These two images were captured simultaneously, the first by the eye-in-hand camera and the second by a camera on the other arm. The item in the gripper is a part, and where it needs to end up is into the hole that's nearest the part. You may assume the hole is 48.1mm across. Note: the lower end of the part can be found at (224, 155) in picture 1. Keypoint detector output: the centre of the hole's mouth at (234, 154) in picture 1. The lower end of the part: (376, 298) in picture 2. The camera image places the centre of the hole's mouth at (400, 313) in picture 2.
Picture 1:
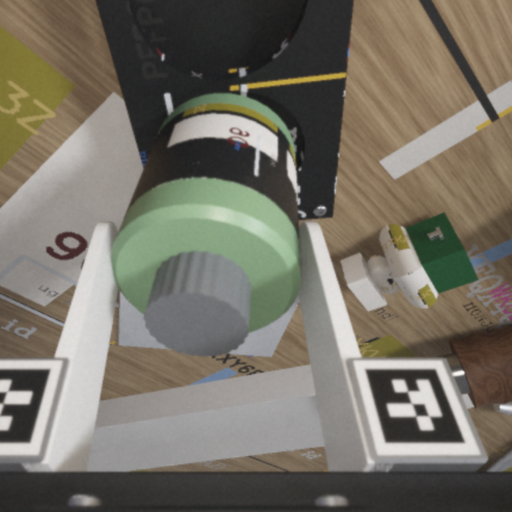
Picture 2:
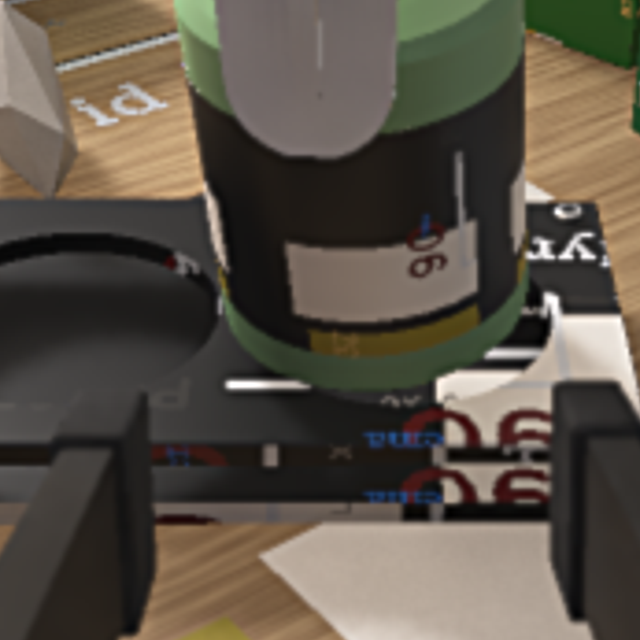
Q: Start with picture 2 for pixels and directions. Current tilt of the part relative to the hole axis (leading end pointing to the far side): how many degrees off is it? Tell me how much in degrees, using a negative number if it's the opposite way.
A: +7

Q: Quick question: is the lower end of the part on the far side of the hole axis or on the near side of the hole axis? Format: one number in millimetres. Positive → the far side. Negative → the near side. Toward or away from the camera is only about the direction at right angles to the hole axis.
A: -3.4

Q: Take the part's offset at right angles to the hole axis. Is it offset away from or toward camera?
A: Toward

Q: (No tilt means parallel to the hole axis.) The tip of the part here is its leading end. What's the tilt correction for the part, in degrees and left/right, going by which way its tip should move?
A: 4° left

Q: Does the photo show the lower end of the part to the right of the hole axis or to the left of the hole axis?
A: left
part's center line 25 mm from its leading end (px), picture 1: (216, 202)
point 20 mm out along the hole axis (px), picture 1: (237, 192)
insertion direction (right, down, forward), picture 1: [0.00, -0.70, 0.71]
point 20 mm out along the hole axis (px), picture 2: (402, 202)
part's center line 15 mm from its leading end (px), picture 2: (370, 220)
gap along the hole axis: 5.0 mm
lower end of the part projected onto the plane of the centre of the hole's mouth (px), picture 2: (376, 325)
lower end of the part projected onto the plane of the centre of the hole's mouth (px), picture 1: (224, 147)
